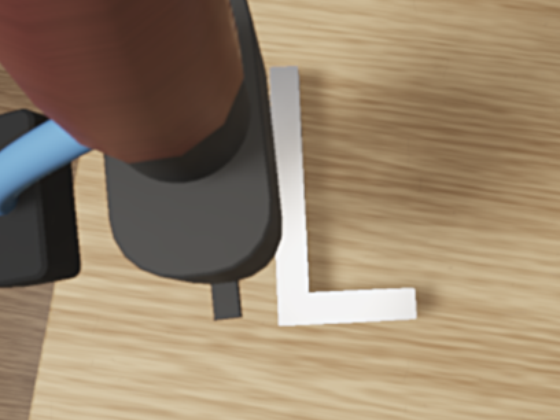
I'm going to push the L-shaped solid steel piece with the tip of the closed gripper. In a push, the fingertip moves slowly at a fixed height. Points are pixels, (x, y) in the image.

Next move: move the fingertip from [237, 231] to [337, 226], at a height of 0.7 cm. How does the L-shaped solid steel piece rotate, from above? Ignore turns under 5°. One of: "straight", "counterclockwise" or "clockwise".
straight
